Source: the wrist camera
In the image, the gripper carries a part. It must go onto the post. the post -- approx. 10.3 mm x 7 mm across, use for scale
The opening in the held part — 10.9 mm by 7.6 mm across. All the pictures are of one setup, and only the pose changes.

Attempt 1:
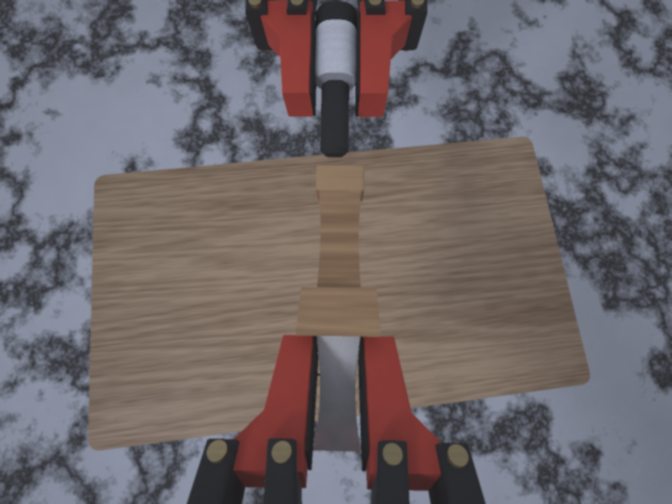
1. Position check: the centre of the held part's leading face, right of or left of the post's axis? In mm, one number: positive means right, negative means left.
2.3
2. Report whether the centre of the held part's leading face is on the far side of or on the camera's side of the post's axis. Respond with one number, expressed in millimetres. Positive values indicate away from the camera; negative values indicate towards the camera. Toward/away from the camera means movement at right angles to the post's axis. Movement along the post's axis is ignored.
-2.8
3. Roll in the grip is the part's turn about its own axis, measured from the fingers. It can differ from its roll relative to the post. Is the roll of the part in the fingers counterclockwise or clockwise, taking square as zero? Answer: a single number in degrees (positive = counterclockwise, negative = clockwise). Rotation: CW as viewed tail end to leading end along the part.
1
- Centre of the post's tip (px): [334, 155]

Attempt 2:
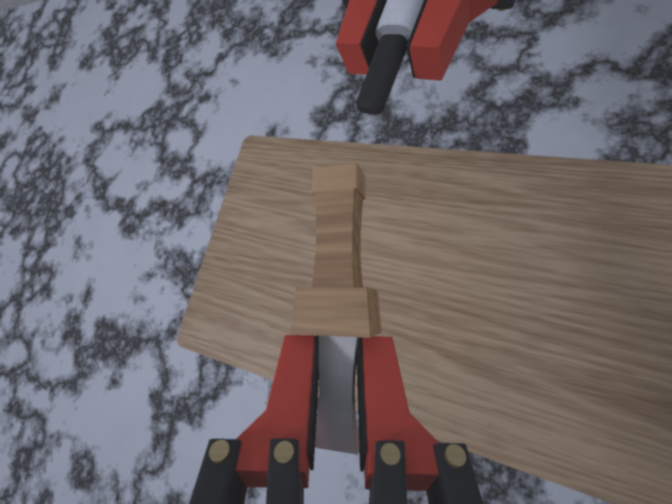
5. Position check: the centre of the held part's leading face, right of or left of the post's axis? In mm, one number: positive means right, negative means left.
-1.3
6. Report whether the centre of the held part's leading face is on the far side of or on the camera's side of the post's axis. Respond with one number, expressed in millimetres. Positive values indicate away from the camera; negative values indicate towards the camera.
3.8
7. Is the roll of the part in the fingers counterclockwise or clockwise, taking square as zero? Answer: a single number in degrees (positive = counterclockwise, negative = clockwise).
18
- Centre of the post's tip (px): [367, 111]

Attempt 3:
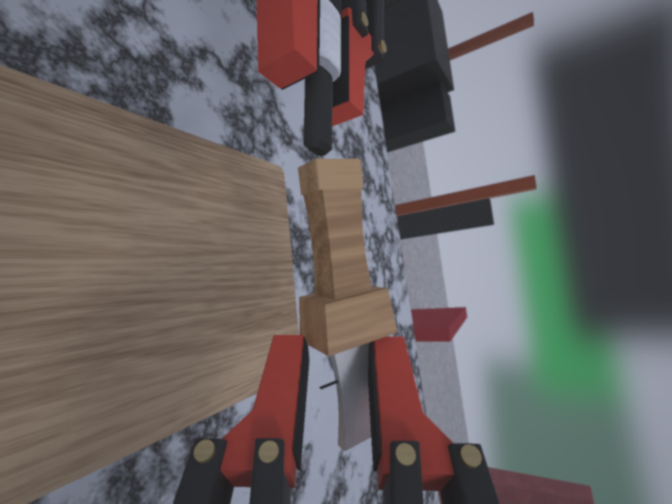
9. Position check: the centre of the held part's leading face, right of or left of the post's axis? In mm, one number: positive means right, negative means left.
3.4
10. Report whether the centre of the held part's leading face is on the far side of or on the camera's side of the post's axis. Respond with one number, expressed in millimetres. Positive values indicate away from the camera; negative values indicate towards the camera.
-2.6
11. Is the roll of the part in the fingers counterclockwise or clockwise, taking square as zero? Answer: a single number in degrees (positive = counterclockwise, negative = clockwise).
-33
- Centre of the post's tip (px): [317, 151]

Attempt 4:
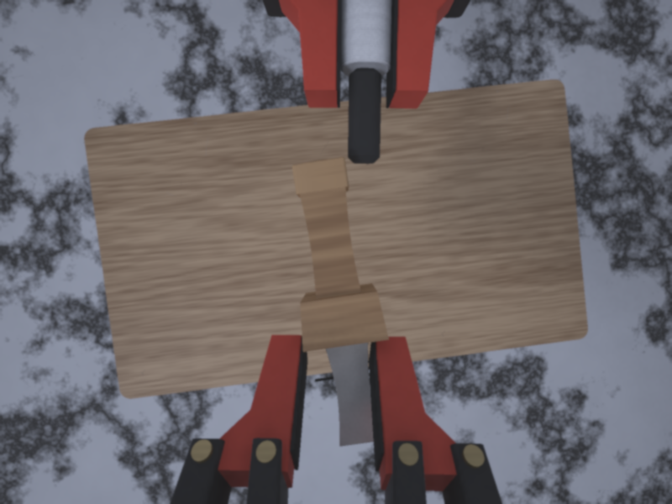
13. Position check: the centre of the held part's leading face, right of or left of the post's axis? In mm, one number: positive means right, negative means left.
-14.0
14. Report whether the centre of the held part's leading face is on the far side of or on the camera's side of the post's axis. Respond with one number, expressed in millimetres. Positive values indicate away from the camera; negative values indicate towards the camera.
-3.6
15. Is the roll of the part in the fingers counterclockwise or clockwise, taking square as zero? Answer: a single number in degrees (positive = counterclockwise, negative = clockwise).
0
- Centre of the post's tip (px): [363, 162]

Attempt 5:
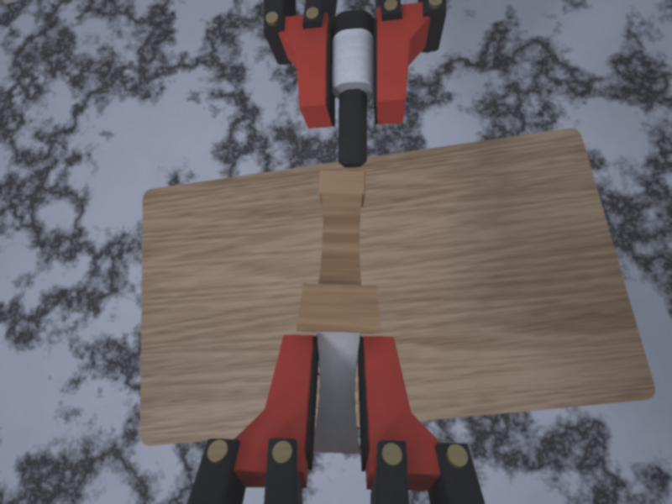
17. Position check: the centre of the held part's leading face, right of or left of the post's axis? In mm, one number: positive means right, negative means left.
-3.5
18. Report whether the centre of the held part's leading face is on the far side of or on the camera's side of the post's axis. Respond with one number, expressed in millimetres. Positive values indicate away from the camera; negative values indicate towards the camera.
3.5
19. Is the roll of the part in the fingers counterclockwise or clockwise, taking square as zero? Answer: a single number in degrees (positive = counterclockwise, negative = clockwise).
0
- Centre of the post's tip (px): [352, 165]

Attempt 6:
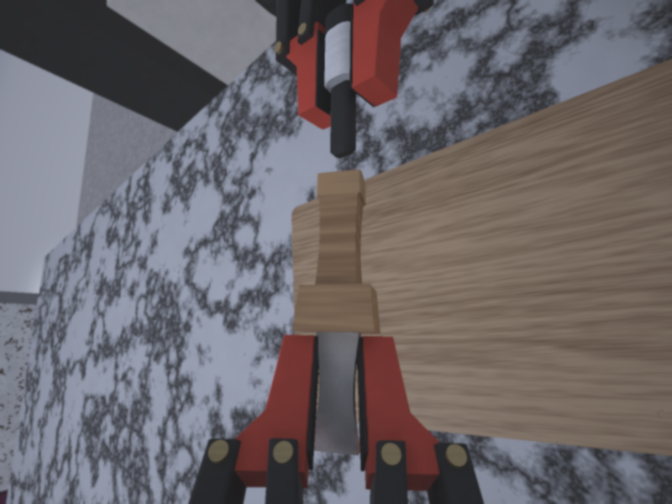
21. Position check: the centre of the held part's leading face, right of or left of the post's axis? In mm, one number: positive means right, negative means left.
0.0
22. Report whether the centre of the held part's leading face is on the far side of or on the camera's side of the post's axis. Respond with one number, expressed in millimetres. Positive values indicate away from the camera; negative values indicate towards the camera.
0.0
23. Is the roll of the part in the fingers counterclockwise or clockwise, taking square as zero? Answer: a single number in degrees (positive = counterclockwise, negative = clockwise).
13
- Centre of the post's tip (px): [342, 155]

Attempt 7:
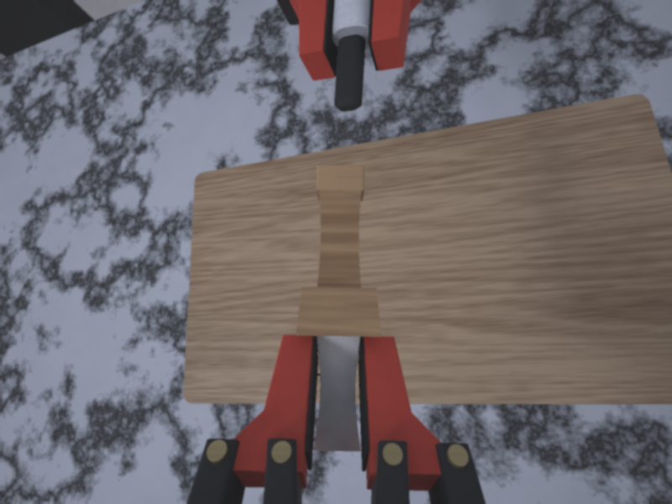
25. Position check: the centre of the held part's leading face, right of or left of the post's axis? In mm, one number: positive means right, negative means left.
-1.1
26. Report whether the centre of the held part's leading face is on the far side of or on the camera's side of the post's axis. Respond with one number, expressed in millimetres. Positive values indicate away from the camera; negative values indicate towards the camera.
-1.7
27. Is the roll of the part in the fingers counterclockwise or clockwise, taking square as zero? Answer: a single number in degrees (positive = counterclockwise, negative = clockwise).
0
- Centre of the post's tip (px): [347, 108]
